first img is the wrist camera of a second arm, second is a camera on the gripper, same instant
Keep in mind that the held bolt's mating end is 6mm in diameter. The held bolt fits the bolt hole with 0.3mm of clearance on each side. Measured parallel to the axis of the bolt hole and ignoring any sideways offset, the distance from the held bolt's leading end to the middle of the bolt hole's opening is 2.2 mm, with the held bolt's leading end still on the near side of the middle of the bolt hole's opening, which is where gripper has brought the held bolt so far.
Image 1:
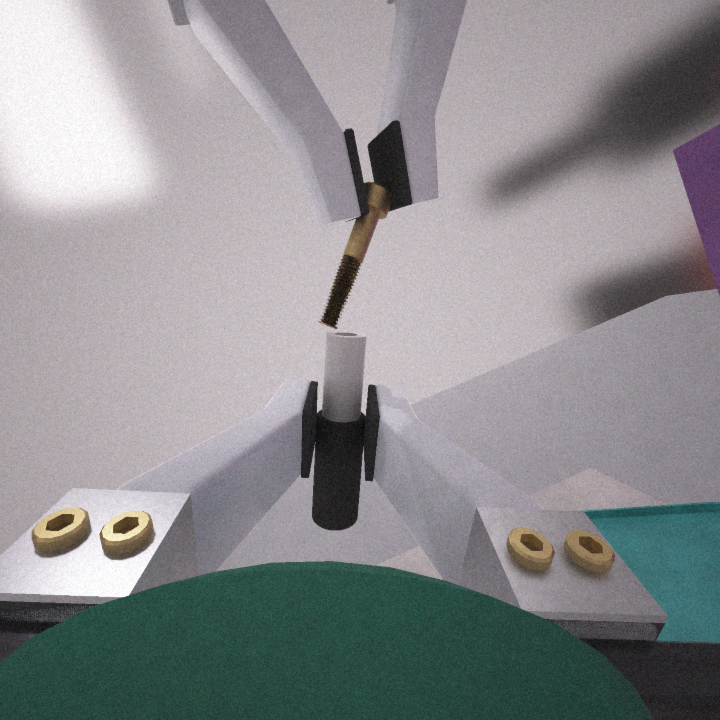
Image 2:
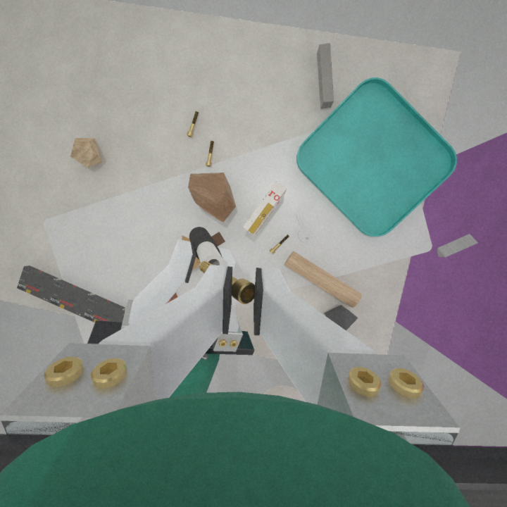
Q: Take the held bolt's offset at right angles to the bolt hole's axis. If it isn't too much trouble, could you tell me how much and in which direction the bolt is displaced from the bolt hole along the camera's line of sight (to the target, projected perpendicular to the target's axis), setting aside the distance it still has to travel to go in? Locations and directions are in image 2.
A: 2.4 mm toward the camera
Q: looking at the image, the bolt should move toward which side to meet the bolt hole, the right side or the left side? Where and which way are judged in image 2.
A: the right side
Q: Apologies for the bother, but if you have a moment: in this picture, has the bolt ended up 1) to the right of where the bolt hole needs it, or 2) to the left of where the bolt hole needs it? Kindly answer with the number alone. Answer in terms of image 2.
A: 2
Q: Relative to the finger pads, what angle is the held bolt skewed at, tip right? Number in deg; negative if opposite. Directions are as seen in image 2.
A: -36.2
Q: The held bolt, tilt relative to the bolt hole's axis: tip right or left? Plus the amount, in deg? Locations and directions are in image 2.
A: 17.8° left
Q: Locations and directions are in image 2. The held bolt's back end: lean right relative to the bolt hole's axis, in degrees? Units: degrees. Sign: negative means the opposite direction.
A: 17.8
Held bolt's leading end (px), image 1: [327, 325]
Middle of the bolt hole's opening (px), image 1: [346, 334]
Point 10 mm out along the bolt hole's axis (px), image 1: [348, 298]
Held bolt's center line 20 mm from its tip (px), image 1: [353, 257]
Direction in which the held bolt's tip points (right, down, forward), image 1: [-0.36, 0.93, 0.08]
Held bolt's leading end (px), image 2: [204, 266]
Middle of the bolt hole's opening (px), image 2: [213, 264]
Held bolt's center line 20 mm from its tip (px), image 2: [223, 278]
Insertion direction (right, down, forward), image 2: [-0.32, -0.32, 0.89]
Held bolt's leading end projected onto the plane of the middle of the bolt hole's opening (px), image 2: [203, 264]
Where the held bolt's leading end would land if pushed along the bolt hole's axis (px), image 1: [327, 333]
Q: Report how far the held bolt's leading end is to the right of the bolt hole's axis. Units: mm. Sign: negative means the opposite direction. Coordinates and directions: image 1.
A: -5.4
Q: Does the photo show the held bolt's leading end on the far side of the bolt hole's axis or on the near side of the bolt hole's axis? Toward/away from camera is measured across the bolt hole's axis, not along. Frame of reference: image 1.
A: Near side
